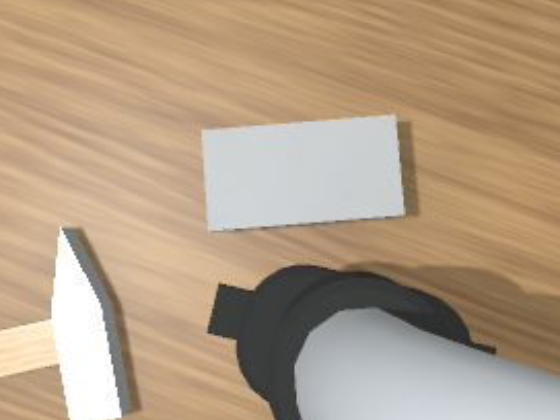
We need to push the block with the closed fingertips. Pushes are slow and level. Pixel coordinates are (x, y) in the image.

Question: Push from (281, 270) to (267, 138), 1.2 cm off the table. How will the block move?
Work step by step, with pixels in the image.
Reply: In the image, it goes mostly up.
The center of mass is at (303, 174).
The push's line passes left of the center of mass.
Pushing up, left of the center of mass, turns it clockwise.
Answer: It slides, and turns clockwise by about 50° (seen from above).
